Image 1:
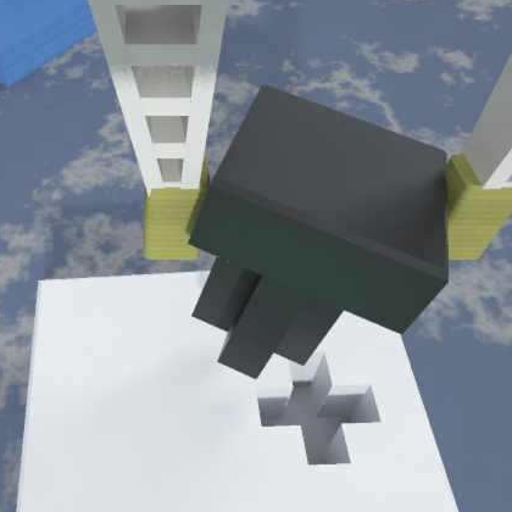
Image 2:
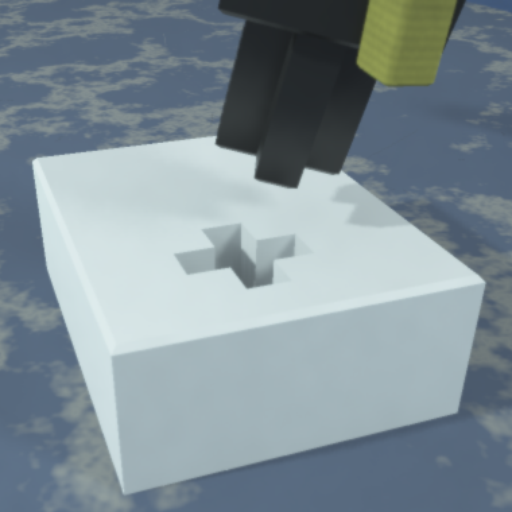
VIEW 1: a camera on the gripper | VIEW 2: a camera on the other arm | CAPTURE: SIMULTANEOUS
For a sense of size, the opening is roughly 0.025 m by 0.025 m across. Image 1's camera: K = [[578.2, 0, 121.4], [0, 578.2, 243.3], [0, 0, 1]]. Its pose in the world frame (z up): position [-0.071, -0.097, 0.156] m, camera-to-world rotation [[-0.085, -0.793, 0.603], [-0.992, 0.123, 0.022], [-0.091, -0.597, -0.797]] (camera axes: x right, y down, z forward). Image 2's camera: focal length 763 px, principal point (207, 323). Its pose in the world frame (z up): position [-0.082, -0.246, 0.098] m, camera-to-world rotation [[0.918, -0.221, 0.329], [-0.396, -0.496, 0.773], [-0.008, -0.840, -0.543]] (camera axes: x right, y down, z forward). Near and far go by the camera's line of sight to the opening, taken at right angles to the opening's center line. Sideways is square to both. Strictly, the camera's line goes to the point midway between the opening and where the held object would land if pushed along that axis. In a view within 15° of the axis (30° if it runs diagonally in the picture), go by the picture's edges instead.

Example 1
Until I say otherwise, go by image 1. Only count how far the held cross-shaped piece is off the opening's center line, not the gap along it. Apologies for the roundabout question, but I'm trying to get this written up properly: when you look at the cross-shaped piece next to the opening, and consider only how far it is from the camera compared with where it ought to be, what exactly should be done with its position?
Move it closer to the camera
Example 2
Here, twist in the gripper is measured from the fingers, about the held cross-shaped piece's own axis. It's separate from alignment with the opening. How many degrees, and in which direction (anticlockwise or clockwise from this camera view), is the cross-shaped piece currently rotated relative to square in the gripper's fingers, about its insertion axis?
23°, clockwise
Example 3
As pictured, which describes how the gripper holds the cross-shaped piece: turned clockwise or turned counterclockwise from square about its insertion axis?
It's held turned clockwise from square.
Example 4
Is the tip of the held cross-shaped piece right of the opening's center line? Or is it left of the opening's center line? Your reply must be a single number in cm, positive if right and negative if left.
-1.77
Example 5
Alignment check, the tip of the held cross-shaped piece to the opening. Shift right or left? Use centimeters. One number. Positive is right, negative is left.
1.77
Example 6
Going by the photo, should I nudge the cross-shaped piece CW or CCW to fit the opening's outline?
Nudge it 24° CCW.
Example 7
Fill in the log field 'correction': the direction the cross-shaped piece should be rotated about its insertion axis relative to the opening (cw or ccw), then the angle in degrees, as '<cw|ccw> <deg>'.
ccw 24
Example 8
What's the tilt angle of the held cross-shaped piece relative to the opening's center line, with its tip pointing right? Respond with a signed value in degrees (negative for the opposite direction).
-11
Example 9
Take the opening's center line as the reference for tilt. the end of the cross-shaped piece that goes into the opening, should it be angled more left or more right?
right
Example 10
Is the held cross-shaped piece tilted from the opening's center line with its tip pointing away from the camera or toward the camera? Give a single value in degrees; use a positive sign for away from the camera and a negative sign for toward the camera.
-14
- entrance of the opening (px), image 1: (316, 405)
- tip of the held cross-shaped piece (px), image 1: (249, 330)
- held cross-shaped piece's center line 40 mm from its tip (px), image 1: (329, 186)
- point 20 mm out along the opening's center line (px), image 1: (335, 365)
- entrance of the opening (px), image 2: (243, 253)
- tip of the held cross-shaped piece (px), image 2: (276, 153)
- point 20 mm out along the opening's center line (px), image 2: (245, 150)
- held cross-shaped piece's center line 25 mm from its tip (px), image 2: (315, 32)
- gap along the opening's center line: 1.31 cm
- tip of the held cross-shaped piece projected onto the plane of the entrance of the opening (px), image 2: (274, 214)
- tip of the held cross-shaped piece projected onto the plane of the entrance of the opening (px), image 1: (244, 357)
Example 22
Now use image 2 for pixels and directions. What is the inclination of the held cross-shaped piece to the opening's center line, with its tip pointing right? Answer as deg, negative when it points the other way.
-13
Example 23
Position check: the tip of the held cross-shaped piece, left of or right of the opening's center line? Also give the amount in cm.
right, 0.57 cm
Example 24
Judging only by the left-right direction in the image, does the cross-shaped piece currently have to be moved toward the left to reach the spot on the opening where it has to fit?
Yes
